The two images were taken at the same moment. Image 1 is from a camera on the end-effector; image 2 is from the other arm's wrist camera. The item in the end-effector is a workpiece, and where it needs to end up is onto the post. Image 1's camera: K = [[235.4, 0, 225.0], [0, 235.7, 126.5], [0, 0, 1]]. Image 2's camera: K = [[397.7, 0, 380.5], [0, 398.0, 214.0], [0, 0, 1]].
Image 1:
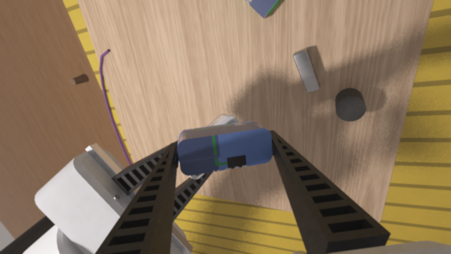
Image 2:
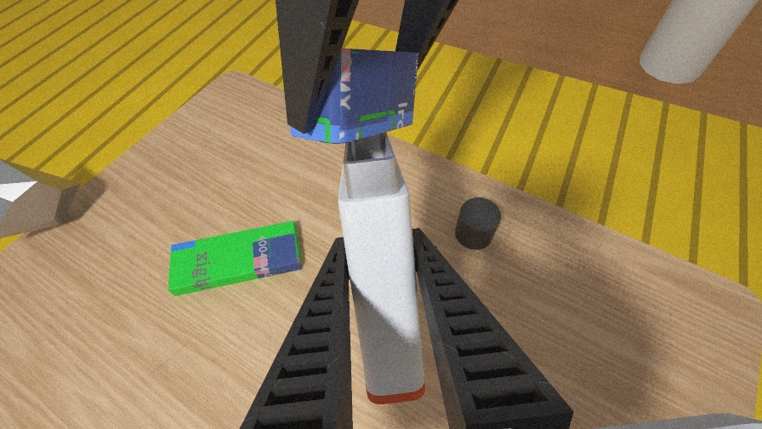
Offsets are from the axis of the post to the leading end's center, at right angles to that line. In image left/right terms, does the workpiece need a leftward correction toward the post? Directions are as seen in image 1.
Yes
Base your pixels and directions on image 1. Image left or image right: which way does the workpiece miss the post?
Image right
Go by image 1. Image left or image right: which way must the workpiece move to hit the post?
Image left
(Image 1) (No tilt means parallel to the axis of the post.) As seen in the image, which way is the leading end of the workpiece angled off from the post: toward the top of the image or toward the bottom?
top
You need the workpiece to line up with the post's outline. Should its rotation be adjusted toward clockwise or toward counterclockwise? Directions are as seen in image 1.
It should be adjusted toward counterclockwise.
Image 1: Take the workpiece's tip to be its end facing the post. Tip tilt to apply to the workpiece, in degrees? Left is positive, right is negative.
-5°
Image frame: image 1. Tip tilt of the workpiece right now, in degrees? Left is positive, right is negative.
+5°
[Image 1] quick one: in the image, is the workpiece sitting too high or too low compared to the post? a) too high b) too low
a
